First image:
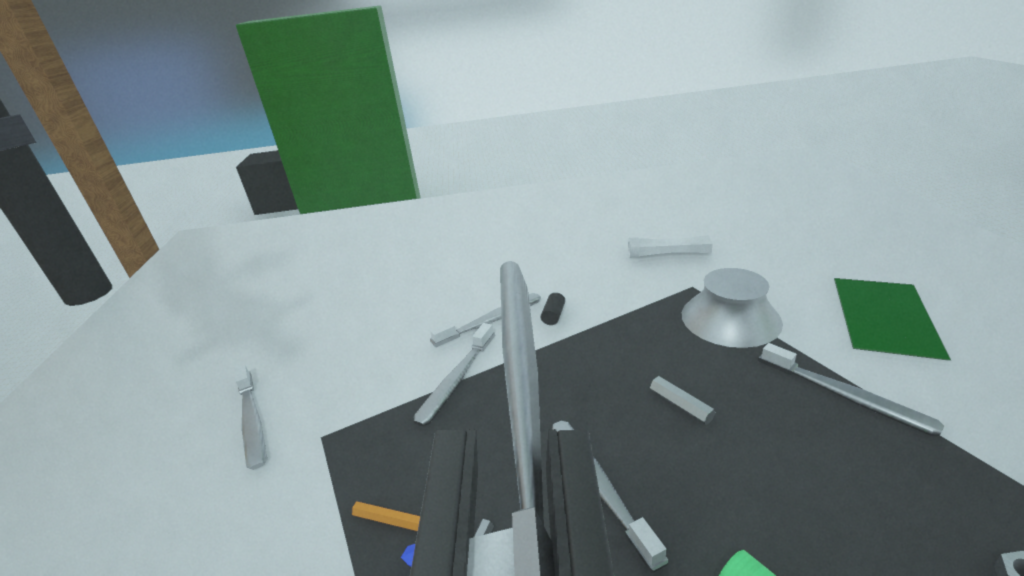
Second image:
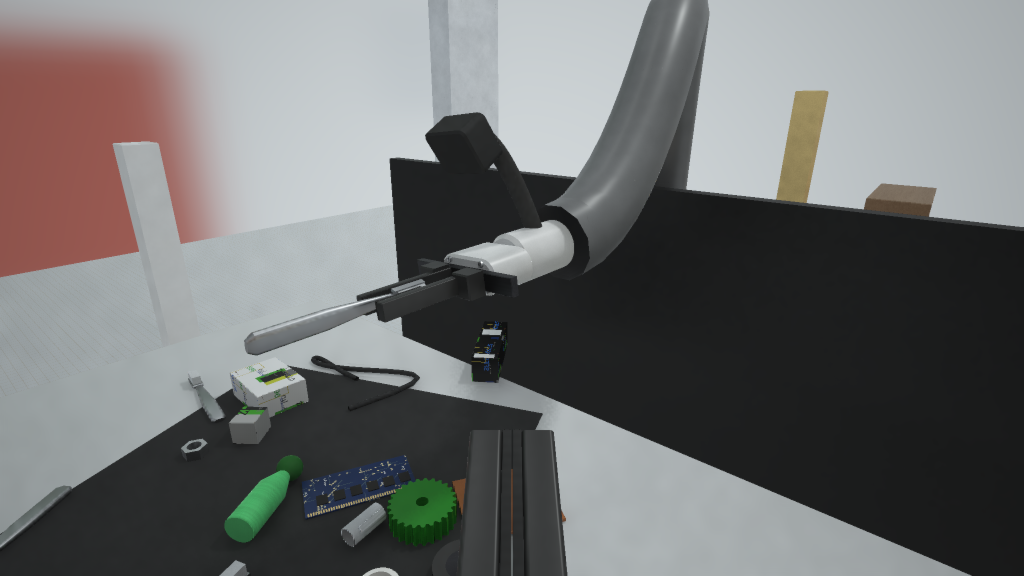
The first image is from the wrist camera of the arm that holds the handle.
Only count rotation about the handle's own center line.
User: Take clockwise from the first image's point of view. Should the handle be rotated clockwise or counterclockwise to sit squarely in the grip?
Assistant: clockwise
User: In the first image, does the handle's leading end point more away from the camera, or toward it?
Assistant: away
